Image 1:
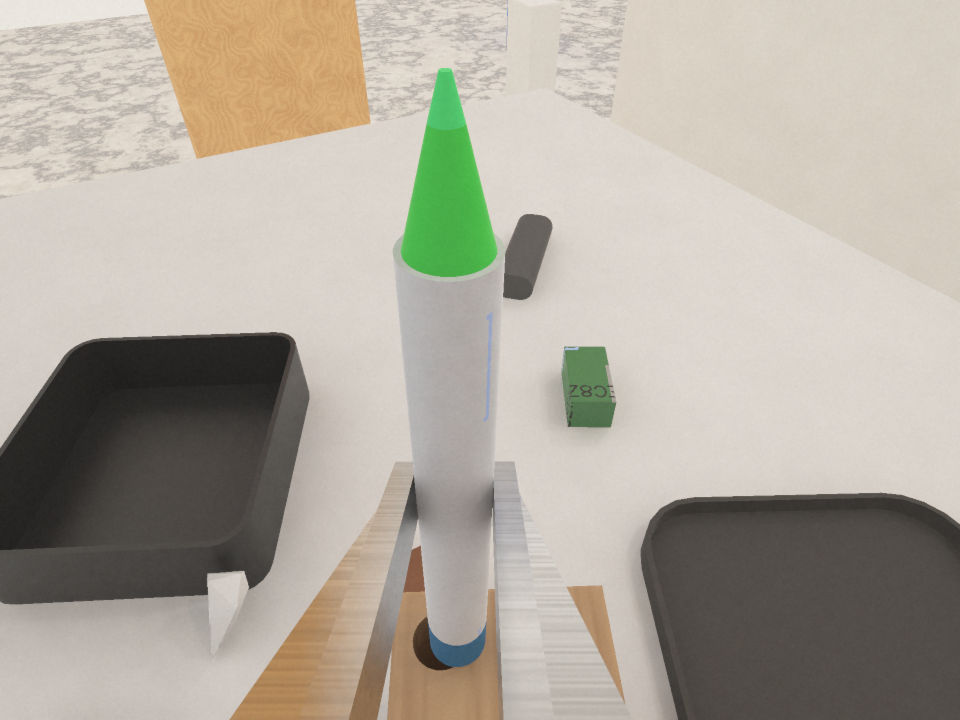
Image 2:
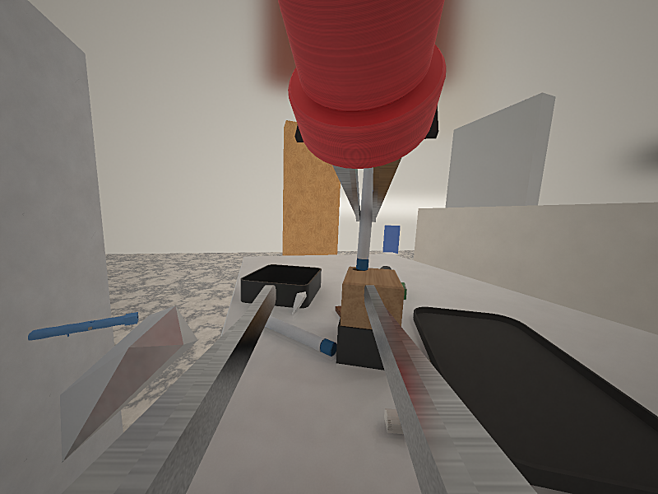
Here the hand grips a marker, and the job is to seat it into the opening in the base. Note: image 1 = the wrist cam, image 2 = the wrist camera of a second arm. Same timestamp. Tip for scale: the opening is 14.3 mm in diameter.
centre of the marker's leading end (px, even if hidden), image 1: [457, 639]
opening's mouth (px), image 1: [441, 640]
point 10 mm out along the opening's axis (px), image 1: [439, 622]
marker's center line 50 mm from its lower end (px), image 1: [455, 528]
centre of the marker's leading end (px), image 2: [362, 269]
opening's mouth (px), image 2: [358, 269]
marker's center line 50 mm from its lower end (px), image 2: [365, 226]
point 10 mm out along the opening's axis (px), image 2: [359, 260]
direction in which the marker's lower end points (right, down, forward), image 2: [-0.06, 0.99, 0.14]
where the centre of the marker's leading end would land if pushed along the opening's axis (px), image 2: [362, 269]
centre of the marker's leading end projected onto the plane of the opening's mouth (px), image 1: [457, 640]

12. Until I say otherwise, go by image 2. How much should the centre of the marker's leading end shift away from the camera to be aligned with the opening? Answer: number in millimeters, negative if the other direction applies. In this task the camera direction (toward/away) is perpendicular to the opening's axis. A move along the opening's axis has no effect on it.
0.2

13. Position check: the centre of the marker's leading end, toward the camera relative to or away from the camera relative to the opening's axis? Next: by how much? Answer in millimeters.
toward, 0.2 mm

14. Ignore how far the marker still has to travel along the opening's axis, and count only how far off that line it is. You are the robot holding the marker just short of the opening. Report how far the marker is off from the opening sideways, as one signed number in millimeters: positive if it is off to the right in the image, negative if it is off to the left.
+4.0 mm

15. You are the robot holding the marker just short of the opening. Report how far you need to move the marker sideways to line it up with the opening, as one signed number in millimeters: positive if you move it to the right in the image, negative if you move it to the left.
-4.0 mm

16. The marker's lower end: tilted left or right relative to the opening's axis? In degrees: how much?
left, 1 deg
